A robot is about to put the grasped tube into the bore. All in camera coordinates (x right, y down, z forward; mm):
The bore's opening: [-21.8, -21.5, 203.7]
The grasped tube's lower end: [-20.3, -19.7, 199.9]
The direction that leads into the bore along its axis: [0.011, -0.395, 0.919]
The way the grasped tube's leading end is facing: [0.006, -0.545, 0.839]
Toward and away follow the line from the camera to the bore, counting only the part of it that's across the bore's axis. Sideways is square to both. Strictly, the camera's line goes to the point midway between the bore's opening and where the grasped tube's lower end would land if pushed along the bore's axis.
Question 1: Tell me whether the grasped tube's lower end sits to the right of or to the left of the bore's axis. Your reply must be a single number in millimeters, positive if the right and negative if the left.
1.5

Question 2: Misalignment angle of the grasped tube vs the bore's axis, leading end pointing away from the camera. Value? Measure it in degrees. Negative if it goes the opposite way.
-9

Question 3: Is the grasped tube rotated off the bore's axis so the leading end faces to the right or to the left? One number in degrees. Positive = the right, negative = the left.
-4
